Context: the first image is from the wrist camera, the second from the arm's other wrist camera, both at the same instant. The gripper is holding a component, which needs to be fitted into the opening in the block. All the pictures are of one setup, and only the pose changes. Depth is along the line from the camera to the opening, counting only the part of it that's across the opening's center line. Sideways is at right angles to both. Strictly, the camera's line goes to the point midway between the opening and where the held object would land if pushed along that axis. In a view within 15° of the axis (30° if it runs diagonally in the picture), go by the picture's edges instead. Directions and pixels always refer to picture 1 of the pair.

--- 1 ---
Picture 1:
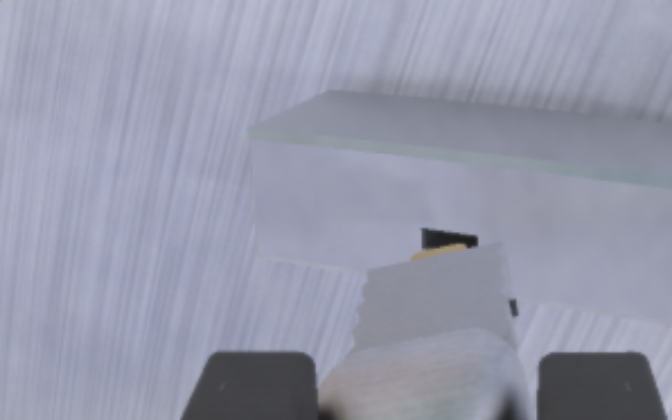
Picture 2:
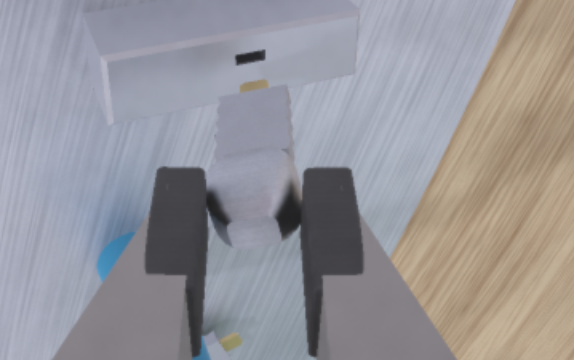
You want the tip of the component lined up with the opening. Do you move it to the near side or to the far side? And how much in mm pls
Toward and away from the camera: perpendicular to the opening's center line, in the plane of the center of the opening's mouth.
far side, 3.5 mm
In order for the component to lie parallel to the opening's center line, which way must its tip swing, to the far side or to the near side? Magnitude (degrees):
near side, 16 degrees
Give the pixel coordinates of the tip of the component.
(440, 252)
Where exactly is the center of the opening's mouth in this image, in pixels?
(449, 242)
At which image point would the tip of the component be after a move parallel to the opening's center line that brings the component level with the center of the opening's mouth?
(466, 229)

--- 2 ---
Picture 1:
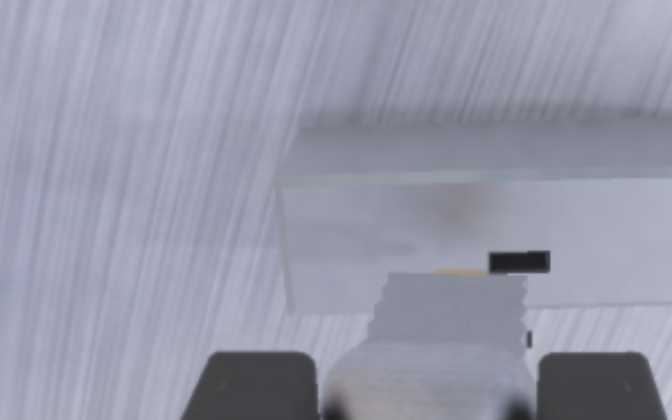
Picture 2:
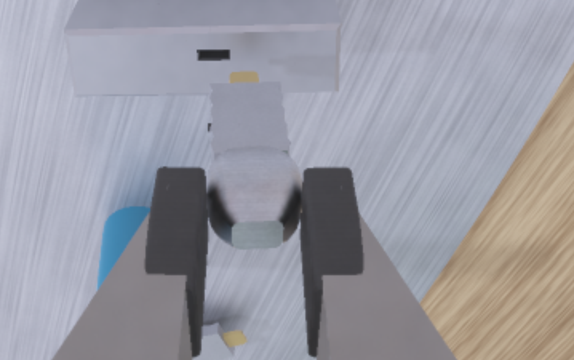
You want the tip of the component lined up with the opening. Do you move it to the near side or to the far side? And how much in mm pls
far side, 1.9 mm
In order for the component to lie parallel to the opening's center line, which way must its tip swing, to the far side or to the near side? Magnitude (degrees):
near side, 4 degrees
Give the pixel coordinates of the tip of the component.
(461, 274)
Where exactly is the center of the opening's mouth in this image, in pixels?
(519, 262)
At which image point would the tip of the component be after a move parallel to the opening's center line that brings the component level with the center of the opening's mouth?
(461, 253)
